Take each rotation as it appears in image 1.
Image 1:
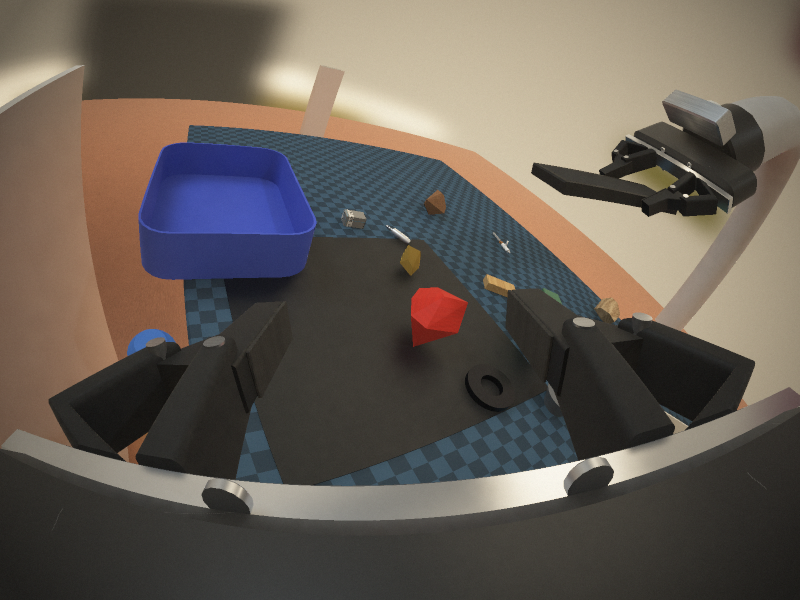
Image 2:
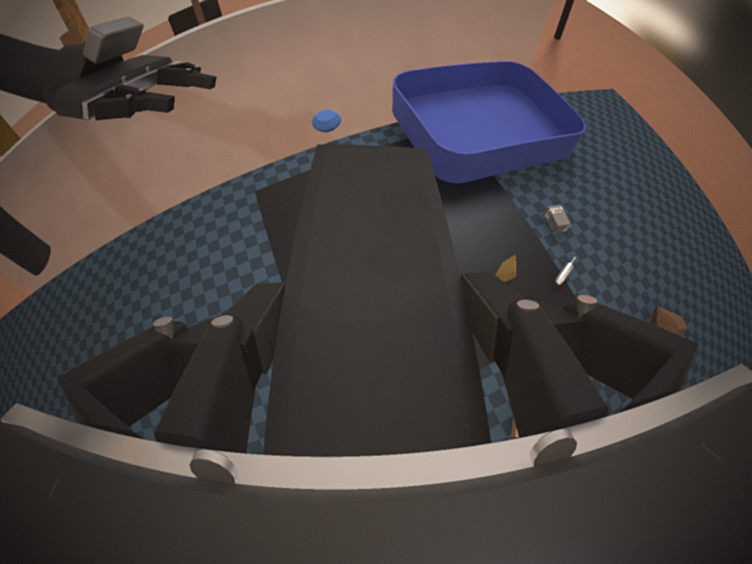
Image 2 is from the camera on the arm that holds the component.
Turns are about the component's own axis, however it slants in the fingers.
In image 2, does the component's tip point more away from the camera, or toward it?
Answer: away

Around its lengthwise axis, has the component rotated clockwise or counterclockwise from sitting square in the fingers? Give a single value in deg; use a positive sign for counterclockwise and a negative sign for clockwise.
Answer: 5
